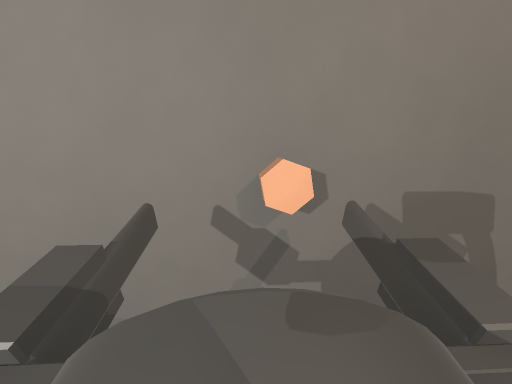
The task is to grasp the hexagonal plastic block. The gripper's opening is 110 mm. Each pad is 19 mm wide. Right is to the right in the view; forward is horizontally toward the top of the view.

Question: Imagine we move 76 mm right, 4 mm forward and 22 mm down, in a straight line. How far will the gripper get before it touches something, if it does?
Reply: About 67 mm

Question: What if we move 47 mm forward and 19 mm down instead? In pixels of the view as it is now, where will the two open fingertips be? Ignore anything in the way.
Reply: (162, 134) and (335, 134)
